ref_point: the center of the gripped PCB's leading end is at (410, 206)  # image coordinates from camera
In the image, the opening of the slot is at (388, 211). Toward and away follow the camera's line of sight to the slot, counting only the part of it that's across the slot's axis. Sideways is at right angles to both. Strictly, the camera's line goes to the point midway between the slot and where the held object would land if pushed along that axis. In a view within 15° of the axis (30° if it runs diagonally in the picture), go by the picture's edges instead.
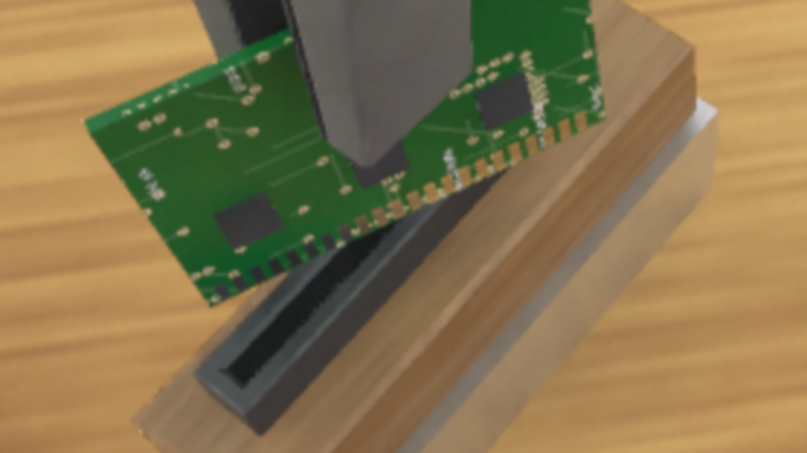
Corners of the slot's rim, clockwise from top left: (518, 57), (537, 69), (243, 382), (223, 367)
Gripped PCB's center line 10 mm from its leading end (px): (392, 160)
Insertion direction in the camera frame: [0.05, 0.47, 0.88]
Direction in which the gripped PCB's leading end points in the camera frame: [0.05, 0.47, 0.88]
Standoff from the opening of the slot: 2 mm
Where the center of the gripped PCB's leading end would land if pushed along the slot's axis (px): (414, 217)
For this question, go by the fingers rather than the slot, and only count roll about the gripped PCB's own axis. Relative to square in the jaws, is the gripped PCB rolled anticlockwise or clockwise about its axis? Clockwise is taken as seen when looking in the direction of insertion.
Clockwise
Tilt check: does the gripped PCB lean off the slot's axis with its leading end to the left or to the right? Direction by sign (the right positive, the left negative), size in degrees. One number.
0
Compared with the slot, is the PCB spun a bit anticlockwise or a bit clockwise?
clockwise
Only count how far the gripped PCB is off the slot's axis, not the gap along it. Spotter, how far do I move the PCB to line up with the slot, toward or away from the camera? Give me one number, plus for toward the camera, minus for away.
-2 mm
